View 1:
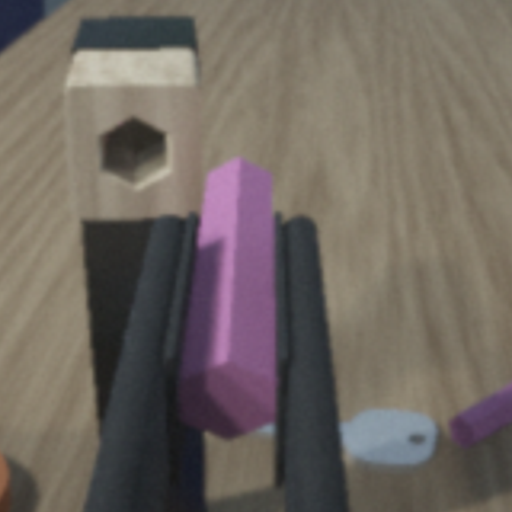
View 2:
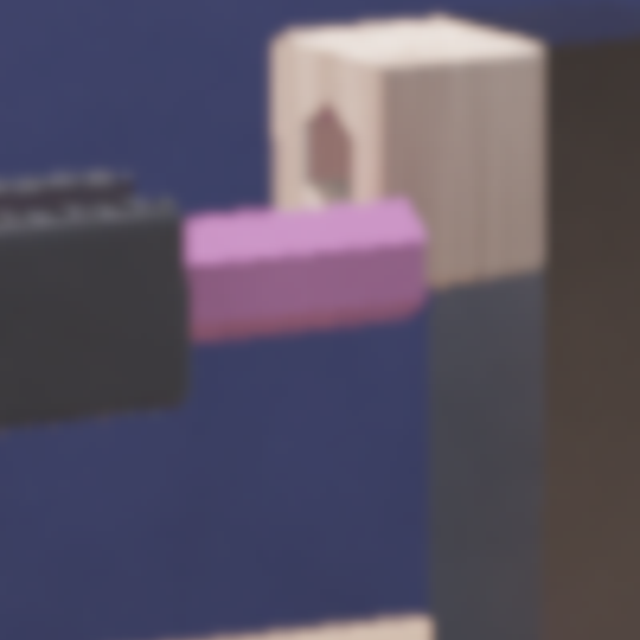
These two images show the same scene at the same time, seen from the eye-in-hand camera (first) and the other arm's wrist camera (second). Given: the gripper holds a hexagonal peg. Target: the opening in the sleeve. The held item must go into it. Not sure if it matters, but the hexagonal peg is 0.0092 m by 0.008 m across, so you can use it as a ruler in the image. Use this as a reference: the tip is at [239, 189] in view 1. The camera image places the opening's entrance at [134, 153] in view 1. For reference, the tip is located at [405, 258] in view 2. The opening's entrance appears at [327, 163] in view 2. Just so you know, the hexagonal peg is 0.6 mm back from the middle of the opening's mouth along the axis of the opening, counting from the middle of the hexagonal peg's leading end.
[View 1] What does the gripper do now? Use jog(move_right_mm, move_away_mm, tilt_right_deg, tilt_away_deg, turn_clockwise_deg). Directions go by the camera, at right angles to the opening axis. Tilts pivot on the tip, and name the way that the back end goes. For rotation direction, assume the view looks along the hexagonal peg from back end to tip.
jog(-12.8, -5.9, 6, 0, 0)
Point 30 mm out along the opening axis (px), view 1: [128, 274]
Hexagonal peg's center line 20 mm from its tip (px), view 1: [235, 269]
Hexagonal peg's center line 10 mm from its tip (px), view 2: [284, 271]
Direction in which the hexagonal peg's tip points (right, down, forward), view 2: [0.91, -0.10, 0.40]
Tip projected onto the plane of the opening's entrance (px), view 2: [412, 257]
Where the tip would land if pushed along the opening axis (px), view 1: [239, 187]
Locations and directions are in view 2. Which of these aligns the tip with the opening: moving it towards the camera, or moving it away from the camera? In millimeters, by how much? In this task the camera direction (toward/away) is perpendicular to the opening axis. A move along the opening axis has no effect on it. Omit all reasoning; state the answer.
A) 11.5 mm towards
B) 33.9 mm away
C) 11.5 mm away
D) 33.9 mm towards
C
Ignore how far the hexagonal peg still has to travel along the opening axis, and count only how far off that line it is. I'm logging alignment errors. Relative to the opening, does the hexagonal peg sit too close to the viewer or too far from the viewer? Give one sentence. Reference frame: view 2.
It sits too close to the viewer.
